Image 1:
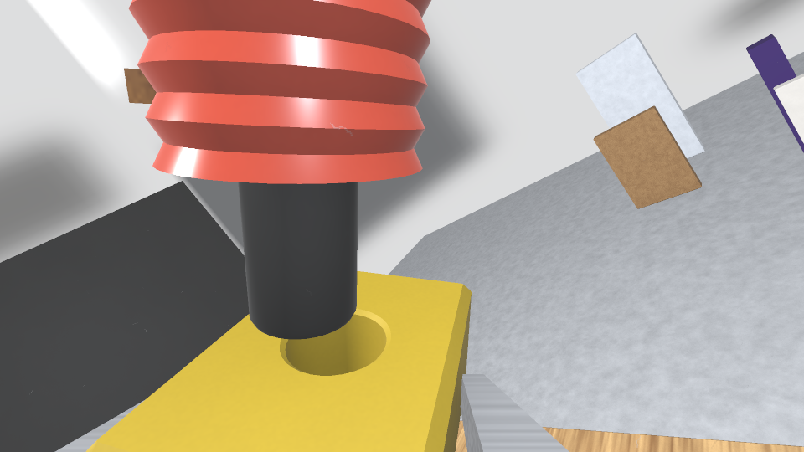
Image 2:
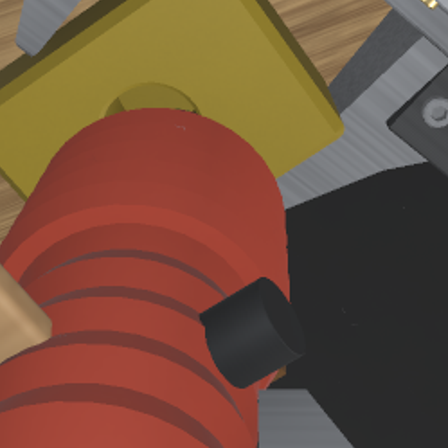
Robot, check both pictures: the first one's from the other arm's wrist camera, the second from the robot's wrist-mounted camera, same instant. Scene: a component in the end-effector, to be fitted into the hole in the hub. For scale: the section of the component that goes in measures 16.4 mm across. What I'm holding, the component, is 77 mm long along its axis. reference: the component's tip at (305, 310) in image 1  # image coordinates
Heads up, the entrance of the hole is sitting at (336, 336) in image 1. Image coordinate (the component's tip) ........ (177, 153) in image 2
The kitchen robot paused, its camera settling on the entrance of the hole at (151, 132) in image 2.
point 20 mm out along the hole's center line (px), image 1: (328, 227)
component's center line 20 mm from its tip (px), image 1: (300, 187)
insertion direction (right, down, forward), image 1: [0.00, 0.95, 0.32]
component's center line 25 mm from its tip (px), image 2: (159, 229)
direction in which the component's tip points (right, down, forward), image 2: [-0.01, -0.31, 0.95]
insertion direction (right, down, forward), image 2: [-0.07, -0.31, 0.95]
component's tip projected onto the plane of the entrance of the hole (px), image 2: (178, 137)
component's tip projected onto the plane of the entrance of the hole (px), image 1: (308, 345)
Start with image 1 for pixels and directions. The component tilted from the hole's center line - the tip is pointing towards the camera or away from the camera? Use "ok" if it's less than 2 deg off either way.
ok
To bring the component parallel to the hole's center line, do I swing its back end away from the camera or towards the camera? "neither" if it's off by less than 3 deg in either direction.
neither
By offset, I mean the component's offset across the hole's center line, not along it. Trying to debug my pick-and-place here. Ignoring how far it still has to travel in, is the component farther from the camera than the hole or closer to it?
Closer
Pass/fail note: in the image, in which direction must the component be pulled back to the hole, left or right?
Right
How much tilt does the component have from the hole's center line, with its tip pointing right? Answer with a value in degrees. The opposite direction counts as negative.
-3
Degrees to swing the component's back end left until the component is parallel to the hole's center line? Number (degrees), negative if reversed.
3
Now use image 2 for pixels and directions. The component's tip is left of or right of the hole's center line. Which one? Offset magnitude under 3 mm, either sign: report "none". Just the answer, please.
right
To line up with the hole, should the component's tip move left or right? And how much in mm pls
4.9 mm left
